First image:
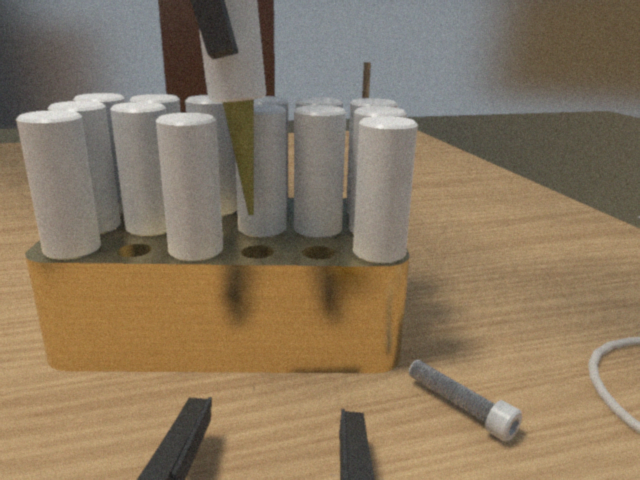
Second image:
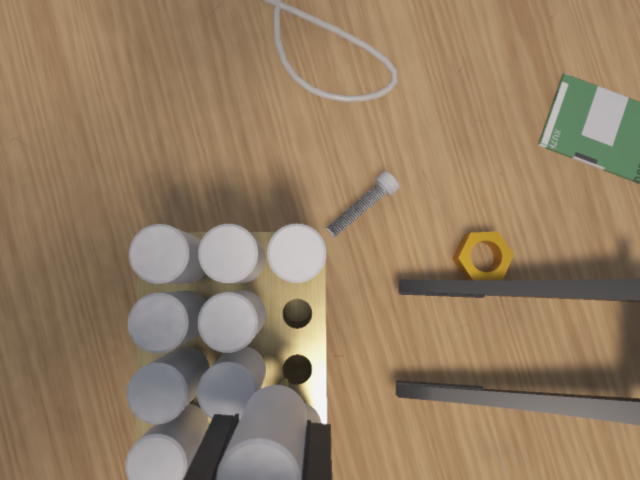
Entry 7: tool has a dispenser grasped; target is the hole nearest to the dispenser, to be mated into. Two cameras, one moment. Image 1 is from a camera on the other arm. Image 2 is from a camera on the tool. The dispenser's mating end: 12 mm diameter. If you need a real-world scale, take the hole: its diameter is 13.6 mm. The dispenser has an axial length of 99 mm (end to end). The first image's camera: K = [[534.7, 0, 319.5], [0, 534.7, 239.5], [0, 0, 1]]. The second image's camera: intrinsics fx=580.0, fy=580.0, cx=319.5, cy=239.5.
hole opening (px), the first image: (257, 251)
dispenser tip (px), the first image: (251, 214)
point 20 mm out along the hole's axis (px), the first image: (256, 205)
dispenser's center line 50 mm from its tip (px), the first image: (236, 87)
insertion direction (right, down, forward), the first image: [-0.02, 0.92, 0.38]
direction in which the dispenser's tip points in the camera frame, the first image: [0.07, 0.94, 0.34]
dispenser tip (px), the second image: (285, 381)
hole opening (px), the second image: (297, 369)
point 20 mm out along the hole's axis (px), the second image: (297, 376)
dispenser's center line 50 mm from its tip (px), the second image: (275, 419)
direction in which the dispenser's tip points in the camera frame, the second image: [0.01, -0.01, 1.00]
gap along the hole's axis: 14 mm
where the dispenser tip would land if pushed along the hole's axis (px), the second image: (286, 375)
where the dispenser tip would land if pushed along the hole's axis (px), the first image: (252, 246)
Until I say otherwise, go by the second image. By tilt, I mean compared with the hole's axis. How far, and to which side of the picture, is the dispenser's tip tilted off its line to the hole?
3° to the right
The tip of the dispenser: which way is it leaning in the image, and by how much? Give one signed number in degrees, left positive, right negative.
-3°
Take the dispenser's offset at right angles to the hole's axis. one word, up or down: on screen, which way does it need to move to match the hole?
up
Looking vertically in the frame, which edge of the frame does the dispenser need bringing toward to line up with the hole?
The top edge
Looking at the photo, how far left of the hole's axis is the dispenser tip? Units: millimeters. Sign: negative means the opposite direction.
5
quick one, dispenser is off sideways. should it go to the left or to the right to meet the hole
to the right
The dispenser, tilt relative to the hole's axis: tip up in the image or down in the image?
up
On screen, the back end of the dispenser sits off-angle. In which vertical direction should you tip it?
Up
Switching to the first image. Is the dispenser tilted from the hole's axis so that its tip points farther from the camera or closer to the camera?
closer
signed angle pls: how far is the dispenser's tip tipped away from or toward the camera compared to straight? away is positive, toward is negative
-3°
